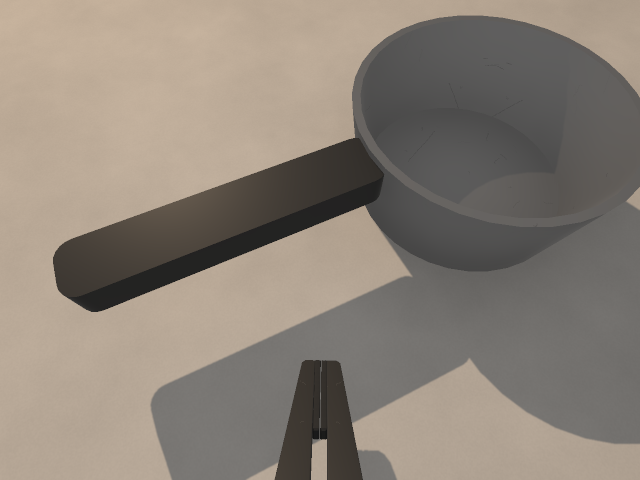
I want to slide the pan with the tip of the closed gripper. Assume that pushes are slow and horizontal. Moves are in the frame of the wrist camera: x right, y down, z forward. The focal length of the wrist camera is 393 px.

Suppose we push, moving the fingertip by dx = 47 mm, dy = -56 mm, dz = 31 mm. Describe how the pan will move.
It slides along with almost no turn.

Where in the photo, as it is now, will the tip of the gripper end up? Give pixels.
(432, 207)

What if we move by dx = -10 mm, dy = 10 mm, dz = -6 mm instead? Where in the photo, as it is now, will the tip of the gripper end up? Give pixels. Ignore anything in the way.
(292, 400)

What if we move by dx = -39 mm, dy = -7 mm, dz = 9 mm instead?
(213, 338)

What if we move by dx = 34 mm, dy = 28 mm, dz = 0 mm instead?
(418, 446)

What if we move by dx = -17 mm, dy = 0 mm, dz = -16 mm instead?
(264, 380)

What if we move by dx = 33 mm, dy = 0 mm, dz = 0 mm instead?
(417, 364)

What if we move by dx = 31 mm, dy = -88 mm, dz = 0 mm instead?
(411, 107)
